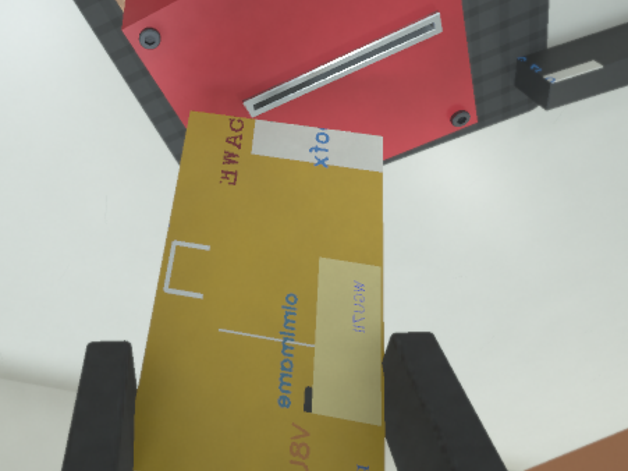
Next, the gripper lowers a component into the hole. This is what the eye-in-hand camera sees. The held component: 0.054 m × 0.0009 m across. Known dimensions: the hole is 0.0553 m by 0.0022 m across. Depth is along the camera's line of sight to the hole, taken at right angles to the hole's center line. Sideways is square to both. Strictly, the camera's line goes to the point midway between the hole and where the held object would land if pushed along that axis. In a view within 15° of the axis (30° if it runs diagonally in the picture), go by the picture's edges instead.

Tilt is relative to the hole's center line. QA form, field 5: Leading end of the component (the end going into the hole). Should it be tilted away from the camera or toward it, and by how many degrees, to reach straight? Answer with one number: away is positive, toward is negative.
18°
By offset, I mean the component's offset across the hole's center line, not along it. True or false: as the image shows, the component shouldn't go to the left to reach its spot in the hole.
True
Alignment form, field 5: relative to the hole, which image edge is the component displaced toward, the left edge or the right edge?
Left edge
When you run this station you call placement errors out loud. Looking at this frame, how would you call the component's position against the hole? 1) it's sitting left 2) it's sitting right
1
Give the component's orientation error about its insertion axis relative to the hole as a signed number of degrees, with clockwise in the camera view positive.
27°
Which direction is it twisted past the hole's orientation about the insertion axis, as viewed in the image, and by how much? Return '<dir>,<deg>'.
clockwise,27
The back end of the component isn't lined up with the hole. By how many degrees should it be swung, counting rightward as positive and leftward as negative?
+27°
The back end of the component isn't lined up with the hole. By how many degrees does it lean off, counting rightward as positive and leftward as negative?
-27°
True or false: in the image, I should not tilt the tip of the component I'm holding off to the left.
False
